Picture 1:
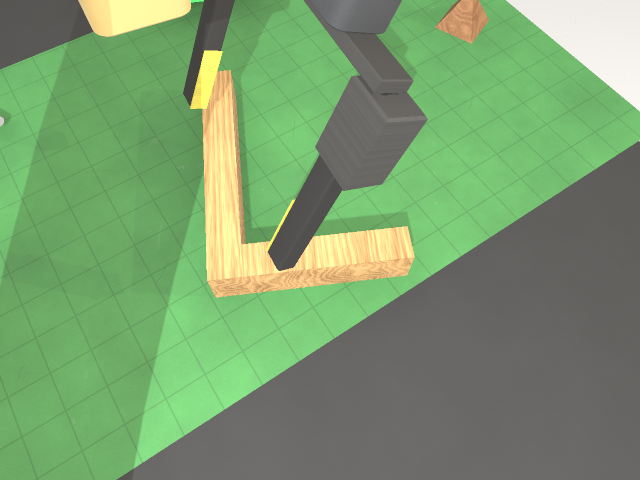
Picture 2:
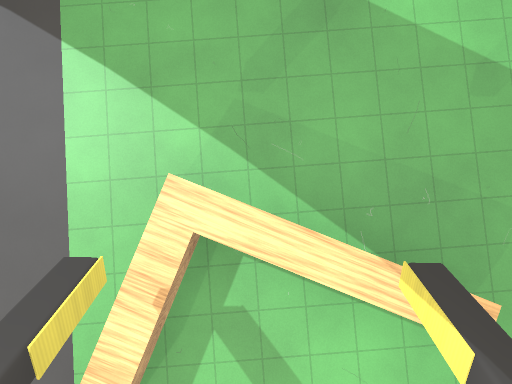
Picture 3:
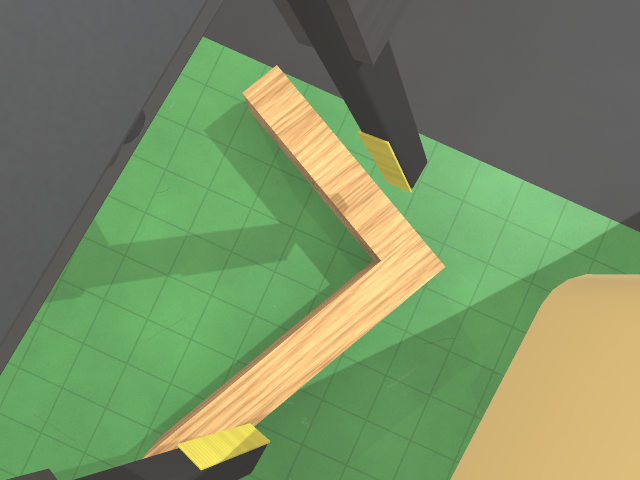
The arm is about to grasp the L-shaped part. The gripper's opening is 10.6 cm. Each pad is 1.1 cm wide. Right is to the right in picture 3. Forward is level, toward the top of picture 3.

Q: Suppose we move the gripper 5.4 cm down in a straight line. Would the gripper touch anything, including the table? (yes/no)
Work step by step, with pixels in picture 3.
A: Path of the gripper's tip: [330, 308] to [327, 295]
Height above the table: 5.8 cm to 0.5 cm
After 2.8 cm, a finger hits the L-shaped part at [377, 192].
Answer: yes
